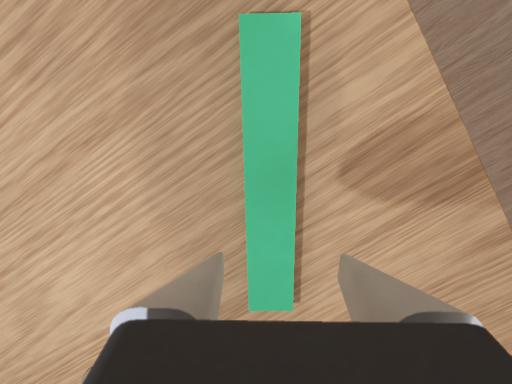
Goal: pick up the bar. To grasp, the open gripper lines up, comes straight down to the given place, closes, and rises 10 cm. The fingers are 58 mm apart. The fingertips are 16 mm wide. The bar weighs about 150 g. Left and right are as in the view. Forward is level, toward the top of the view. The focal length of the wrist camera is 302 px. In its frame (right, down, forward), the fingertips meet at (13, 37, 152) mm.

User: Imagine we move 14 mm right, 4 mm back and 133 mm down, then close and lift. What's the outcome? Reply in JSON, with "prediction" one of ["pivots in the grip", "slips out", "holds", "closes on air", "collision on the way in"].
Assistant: {"prediction": "collision on the way in"}
